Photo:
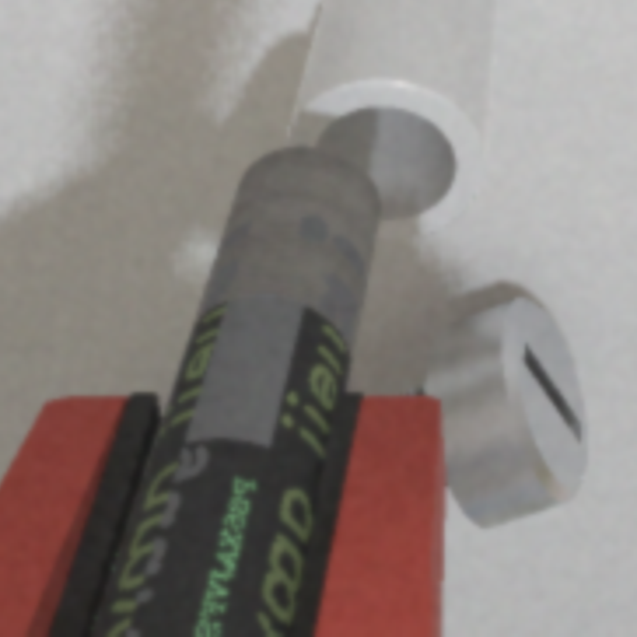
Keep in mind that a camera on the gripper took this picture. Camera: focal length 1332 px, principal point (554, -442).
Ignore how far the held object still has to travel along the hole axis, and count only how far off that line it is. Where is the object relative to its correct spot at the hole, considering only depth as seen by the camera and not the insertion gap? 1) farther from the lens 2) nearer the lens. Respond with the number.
2

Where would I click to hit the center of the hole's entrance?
(384, 164)

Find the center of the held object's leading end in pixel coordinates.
(309, 200)

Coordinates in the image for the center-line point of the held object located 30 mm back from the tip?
(230, 505)

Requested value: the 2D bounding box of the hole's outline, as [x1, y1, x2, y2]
[312, 106, 456, 219]

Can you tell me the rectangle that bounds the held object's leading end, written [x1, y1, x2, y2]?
[237, 143, 381, 256]

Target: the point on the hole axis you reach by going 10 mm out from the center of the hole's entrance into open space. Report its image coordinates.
(370, 242)

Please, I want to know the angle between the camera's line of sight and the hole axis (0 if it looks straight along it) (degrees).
45°

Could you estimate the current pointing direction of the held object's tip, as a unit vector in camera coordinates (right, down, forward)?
[0.03, -0.33, 0.94]

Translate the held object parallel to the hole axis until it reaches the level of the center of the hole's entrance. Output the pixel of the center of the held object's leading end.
(324, 140)

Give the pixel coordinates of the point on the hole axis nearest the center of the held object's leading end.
(373, 225)
